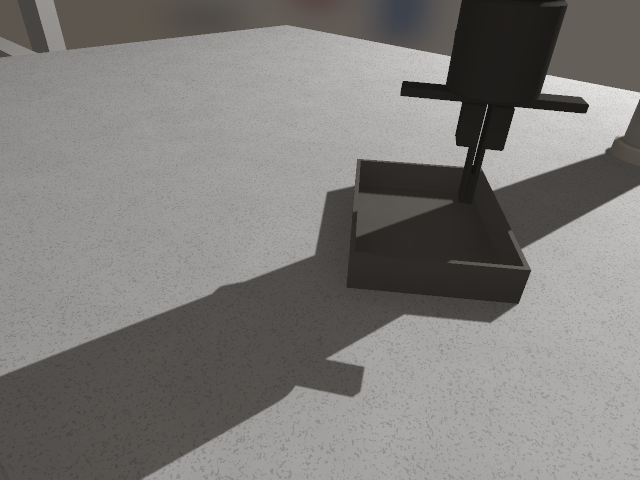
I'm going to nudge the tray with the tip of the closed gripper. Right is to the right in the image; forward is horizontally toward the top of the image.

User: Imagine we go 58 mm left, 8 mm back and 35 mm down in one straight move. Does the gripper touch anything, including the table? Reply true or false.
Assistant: false
